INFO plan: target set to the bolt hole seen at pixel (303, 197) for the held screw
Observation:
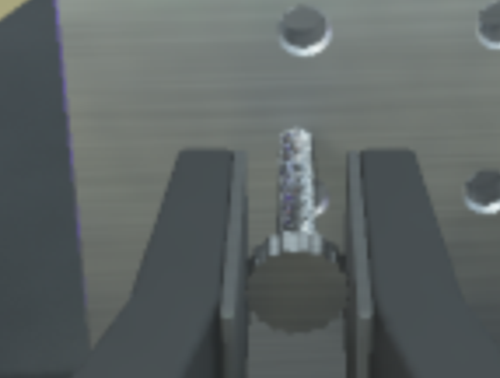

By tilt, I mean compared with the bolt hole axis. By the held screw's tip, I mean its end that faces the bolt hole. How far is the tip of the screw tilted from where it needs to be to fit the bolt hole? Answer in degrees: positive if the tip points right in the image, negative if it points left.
+3°

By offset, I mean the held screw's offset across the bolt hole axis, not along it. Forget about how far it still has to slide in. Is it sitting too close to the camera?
Yes

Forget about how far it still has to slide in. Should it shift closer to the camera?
No
